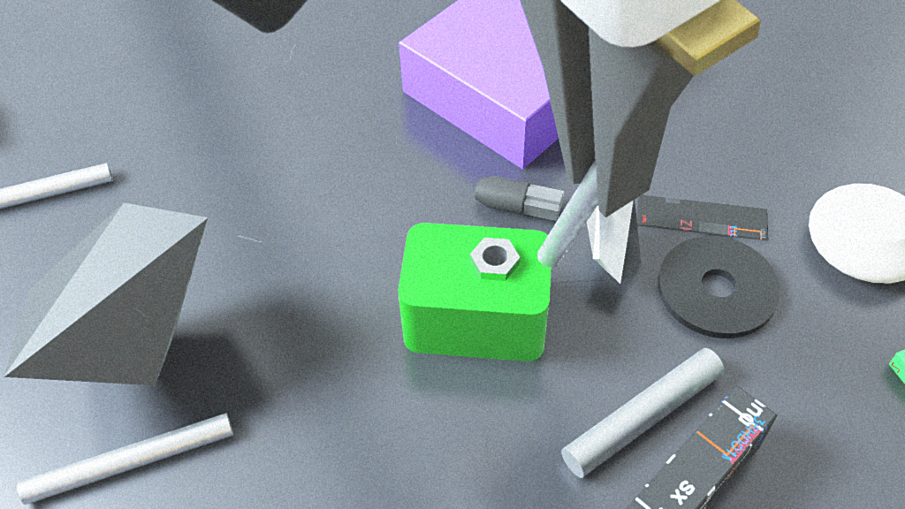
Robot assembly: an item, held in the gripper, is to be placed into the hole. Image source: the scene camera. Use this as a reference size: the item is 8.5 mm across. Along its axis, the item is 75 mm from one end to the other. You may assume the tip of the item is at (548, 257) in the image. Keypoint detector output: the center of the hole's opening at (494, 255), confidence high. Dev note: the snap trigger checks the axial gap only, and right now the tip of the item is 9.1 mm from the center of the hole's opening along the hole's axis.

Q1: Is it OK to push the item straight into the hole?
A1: Not yet. Swing the item's rear end 16° to the left and 3° further from the camera, pivoting on its tip. Move the item 19.5 mm to the left and 6.0 mm further from the camera. Then push it straight in.
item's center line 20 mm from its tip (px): (568, 227)
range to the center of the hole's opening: 35.1 cm
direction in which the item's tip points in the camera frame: [-0.24, 0.51, 0.82]
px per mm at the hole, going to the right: 2.7
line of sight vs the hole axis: 37°
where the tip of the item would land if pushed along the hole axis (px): (547, 272)
